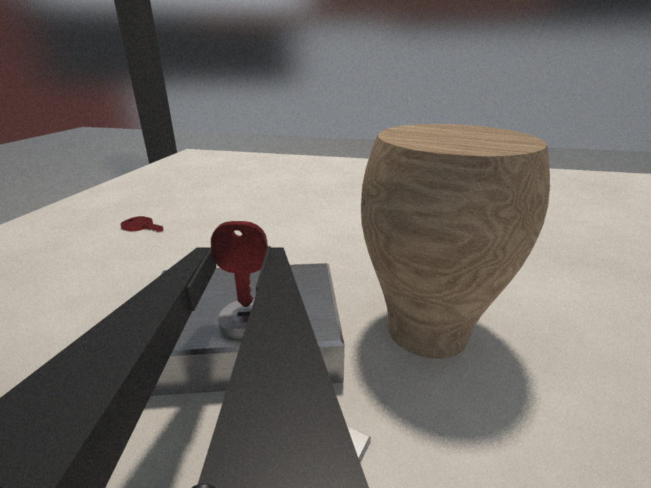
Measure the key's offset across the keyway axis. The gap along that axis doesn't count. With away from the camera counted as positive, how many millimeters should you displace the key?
-3.7 mm
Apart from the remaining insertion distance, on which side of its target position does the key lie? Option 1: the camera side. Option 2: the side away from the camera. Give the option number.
2
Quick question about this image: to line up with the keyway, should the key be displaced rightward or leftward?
It should be displaced leftward.
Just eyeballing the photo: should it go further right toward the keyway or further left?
It should go further left.
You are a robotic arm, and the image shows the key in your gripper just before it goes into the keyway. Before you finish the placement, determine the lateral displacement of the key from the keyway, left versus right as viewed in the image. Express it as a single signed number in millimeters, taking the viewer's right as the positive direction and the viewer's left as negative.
+0.8 mm
